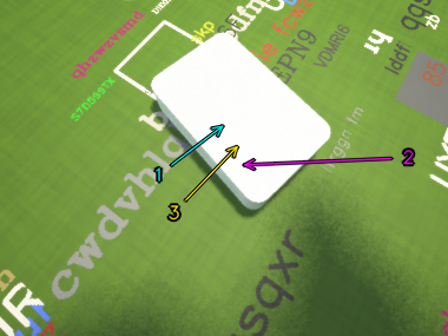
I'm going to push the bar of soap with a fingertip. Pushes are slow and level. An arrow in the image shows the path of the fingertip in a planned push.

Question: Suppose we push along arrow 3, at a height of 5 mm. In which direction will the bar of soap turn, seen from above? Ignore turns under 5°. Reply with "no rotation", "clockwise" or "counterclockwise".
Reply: counterclockwise
